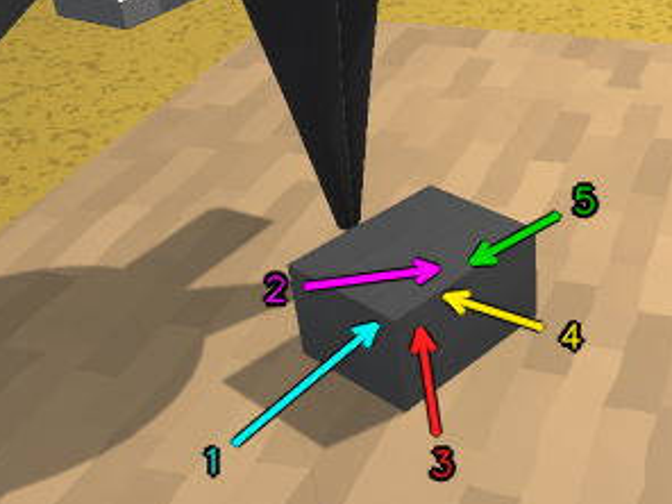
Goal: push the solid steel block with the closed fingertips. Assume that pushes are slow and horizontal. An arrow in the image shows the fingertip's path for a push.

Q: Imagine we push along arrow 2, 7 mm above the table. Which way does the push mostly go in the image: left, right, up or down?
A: right

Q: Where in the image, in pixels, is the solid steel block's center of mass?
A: (418, 291)

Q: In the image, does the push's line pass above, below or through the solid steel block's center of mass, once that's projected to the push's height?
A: Above it

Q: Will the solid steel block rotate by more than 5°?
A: Yes
